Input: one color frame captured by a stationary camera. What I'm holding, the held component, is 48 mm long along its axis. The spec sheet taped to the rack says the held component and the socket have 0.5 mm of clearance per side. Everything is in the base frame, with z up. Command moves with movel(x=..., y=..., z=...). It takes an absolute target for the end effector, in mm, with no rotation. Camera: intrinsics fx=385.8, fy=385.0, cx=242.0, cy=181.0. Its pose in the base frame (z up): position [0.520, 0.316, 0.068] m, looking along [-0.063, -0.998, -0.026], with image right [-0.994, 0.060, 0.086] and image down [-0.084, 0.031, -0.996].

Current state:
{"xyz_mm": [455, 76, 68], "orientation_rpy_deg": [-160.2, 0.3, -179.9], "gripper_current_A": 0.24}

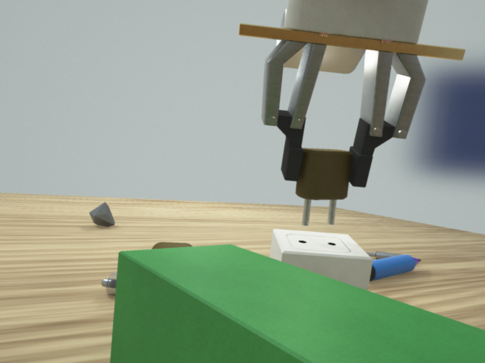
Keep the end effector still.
movel(x=455, y=76, z=68)
